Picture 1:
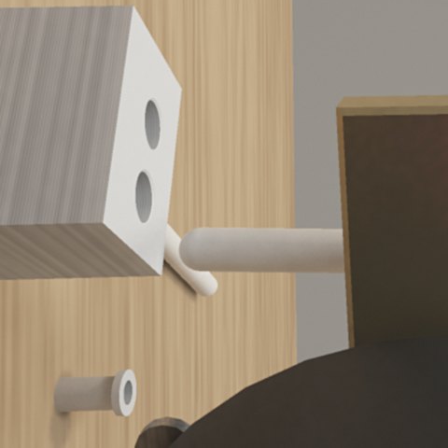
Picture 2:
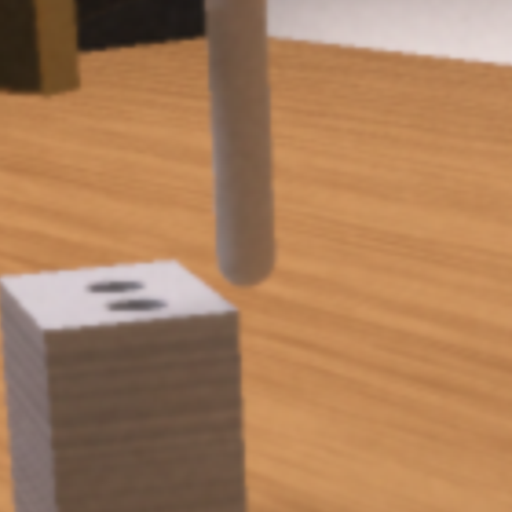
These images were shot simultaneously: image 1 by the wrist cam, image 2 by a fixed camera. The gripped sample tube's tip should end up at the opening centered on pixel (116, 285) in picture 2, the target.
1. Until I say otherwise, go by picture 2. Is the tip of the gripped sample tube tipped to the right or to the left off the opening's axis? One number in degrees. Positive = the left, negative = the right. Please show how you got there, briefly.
Tip at (247, 286)
30 mm back along its center line: (239, 82)
If it were straight, that would be at (239, 81)
The difference has a component of 0.3 px to the left
At about 6.95 px/mm, that's 0.3 / 6.95 = 0.0 mm
Its rear end leans asin(0.0 / 30) = 0° that way
=> 0
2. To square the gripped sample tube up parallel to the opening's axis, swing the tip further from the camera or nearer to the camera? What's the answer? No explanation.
Nearer
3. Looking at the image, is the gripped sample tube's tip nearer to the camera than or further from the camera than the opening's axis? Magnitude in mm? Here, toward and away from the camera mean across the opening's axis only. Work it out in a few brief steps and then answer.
Picture 2: tip at (247, 286), opening at (116, 285)
Picture 1: tip at (180, 249), opening at (153, 125)
Let g be the gap along the axis, d the offset away from picture 2's camera, and s the offset to the right in picture 2
s ≈ 19.8 mm
In picture 2 it looks -1.2 mm out along the axis: 0.98 g + 0.2 d - 0.01 s = -1.2
In picture 1 it looks 24.5 mm across the axis (down is positive): -0.75 d + 0.66 s = 24.5
Solving: g = 2.1 mm, d = -15.2 mm
=> 15.2 mm nearer
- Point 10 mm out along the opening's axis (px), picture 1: (207, 123)
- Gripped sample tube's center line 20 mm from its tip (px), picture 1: (281, 250)
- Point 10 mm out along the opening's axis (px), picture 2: (112, 221)
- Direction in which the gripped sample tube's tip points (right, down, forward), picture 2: [0.05, 0.93, 0.37]
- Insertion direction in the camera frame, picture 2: [0.05, 0.94, 0.33]
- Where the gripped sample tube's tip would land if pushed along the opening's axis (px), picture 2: (247, 299)
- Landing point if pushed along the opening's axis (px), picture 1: (169, 249)
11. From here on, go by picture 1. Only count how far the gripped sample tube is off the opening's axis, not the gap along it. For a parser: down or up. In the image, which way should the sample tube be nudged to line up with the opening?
up
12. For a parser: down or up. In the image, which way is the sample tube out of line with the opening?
down
